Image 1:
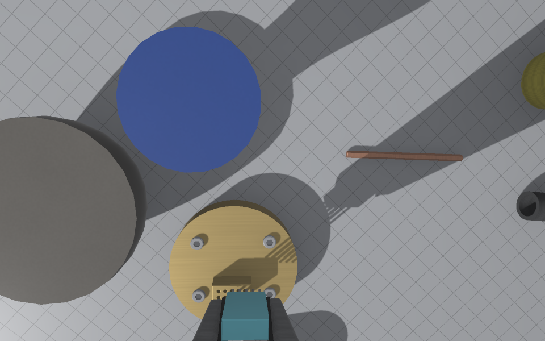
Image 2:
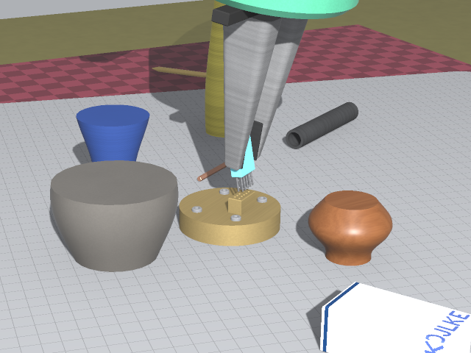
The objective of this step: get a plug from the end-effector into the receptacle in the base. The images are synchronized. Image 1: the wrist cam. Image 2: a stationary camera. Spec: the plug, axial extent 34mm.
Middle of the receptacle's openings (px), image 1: x=231, y=294
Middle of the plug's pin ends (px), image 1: x=246, y=293
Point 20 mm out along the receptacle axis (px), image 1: x=229, y=323
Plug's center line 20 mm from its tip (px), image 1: x=245, y=312
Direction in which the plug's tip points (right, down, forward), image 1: [-0.06, 0.03, 1.00]
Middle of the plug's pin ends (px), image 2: x=245, y=188
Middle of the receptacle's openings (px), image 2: x=241, y=194
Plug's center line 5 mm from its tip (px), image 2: x=244, y=178
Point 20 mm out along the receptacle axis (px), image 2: x=242, y=157
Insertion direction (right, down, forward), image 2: [-0.02, 0.94, 0.35]
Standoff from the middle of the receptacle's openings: 1 mm
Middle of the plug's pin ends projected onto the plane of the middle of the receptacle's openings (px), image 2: x=245, y=190
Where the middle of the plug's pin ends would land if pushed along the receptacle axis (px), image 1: x=246, y=291
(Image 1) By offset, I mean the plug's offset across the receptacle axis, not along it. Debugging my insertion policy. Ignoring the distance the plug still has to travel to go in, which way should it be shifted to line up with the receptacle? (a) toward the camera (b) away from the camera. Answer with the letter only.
b
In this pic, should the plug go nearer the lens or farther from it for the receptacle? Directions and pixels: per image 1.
Farther
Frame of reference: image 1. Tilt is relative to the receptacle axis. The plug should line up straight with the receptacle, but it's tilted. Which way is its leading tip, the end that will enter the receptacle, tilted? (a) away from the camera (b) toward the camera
a
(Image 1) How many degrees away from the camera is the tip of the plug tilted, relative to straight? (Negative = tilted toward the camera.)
10°
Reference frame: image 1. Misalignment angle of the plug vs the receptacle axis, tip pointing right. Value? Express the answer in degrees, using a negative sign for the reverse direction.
1
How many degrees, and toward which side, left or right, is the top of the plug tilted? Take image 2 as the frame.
9 degrees, left
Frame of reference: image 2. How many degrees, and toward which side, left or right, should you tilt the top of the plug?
9 degrees, right
